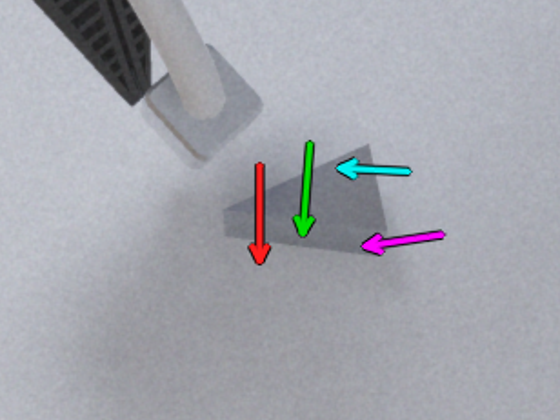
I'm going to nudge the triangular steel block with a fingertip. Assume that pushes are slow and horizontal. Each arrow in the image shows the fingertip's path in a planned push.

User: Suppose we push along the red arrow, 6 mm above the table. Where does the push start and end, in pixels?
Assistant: From [259, 165] to [259, 261]

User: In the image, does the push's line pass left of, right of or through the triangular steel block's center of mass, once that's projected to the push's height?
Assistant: Left of it

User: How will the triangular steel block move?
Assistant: It slides, and turns counterclockwise by about 30° (seen from above).
